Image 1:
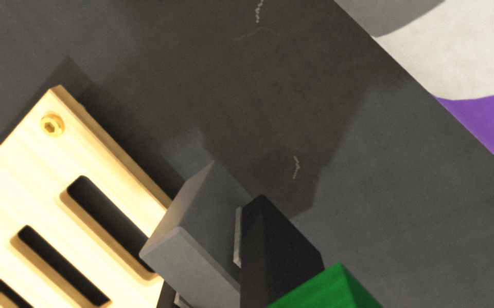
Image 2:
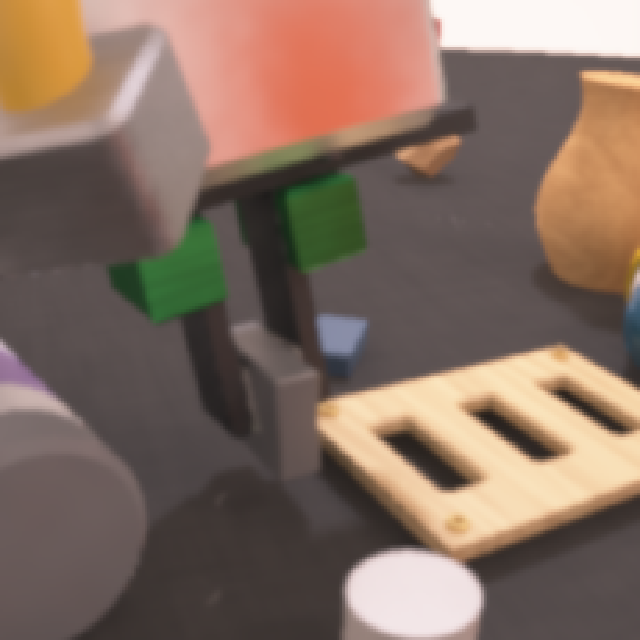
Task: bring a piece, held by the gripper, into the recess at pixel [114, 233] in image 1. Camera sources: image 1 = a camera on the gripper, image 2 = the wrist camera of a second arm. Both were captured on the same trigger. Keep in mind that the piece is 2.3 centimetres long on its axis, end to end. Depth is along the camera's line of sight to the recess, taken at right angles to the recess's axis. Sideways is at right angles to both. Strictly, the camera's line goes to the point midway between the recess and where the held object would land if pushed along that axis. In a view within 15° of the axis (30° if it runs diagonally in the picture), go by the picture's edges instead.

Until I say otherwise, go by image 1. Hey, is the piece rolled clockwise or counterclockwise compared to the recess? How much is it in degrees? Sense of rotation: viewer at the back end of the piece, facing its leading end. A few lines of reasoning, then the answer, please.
Across its leading end, its midline runs from (202, 172) to (288, 264)
Matched to the recess, that would run from (202, 172) to (288, 264)
So it's rolled about 0°
Answer: 0°

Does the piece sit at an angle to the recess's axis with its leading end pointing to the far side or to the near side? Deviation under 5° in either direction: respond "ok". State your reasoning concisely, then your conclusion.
Leading end at (247, 220)
20 mm back along its center line: (227, 291)
If it were straight, that would be at (222, 292)
The difference has a component of 3.4 px to the near side
At about 4.58 px/mm, that's 3.4 / 4.58 = 0.7 mm
Its back end leans asin(0.7 / 20) = 2° that way, so its leading end points to the far side
Answer: ok

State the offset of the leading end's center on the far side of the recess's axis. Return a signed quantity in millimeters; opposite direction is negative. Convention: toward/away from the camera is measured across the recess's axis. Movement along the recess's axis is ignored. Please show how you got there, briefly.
Image 1: leading end at (247, 220), recess at (114, 233)
Image 2: leading end at (269, 446), recess at (425, 450)
Let g be the gap along the axis, d the offset away from image 1's camera, and s the offset to the right in image 1
s ≈ 23.4 mm
In image 1 it looks -17.6 mm out along the axis: 0.75 g + 0.66 d - 0.11 s = -17.6
In image 2 it looks -33.2 mm across the axis (right is positive): 0.55 d - 0.83 s = -33.2
Solving: g = 2.0 mm, d = -25.1 mm
Answer: -25.1

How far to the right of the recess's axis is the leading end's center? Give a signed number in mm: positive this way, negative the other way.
23.4

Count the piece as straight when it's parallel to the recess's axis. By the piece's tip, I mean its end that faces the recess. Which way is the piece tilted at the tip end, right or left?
Left

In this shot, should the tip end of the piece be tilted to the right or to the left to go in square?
It should be tilted to the right.
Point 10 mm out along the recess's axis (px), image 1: (90, 262)
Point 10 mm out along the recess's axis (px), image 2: (429, 410)
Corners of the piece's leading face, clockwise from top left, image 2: (226, 423), (259, 414), (317, 471), (282, 482)
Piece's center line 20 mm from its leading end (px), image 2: (265, 363)
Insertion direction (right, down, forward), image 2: [-0.04, 0.90, 0.43]
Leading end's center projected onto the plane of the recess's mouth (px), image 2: (269, 453)
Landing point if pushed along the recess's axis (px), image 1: (248, 215)

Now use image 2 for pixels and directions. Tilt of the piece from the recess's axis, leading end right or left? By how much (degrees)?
Right, 3°

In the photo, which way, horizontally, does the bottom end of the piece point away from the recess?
Right
